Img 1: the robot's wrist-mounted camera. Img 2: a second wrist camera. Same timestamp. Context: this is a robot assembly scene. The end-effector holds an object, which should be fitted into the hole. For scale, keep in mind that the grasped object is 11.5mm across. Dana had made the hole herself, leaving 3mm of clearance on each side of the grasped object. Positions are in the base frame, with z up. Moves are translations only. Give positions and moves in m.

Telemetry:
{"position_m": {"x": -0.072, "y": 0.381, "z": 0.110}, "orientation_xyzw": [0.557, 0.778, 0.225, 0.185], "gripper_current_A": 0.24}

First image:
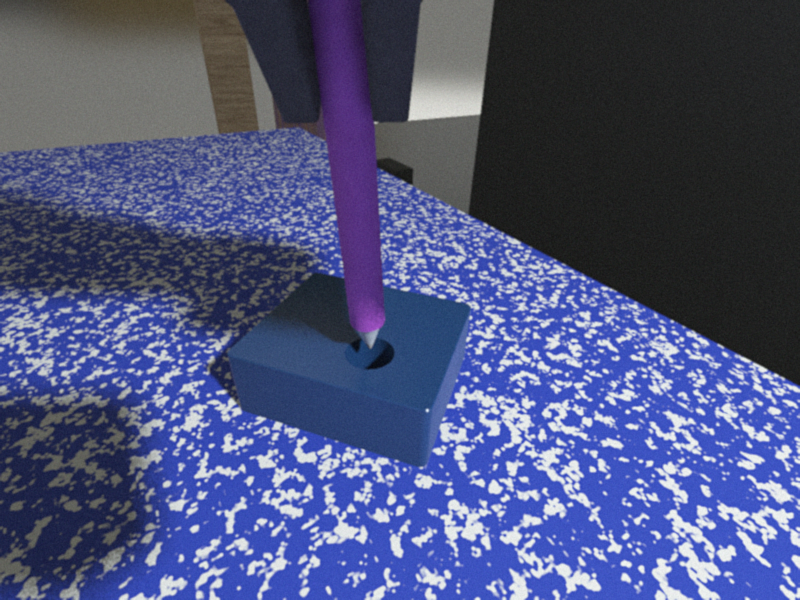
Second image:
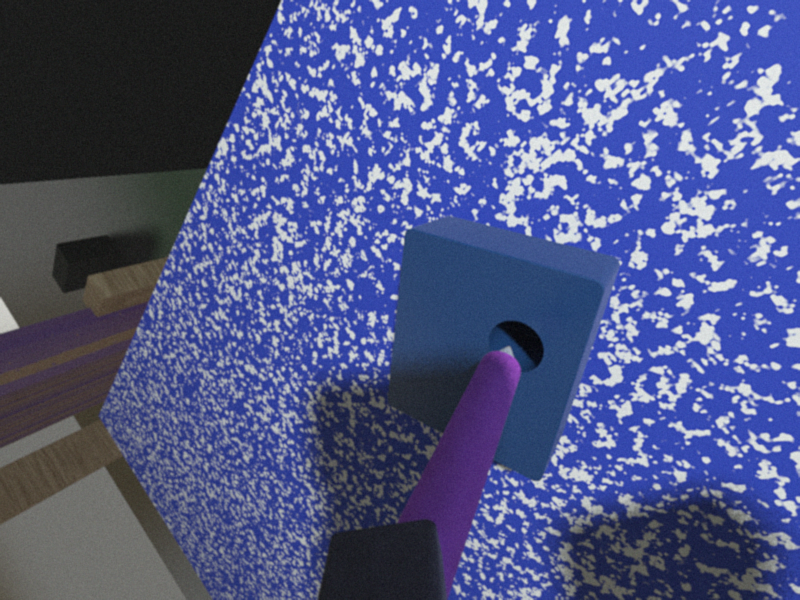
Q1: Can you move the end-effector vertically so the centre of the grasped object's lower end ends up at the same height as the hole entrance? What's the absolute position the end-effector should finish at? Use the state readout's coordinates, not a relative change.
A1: {"x": -0.072, "y": 0.381, "z": 0.109}
